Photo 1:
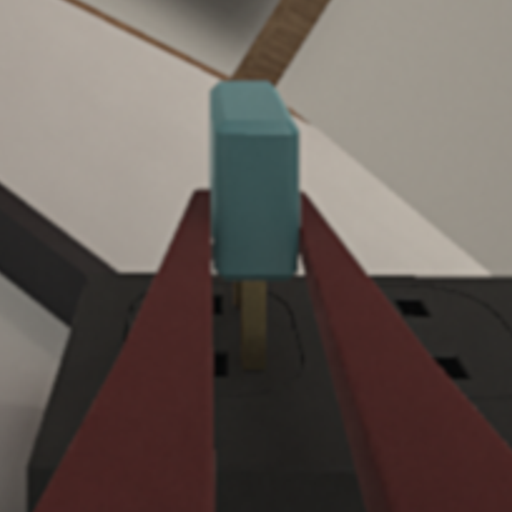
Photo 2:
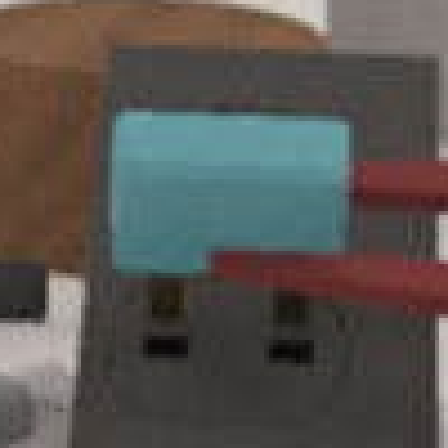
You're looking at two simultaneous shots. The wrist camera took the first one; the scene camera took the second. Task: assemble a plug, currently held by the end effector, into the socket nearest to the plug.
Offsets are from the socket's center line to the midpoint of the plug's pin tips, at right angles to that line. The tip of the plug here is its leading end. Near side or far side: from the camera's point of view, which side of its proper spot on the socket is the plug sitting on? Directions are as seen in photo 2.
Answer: Far side
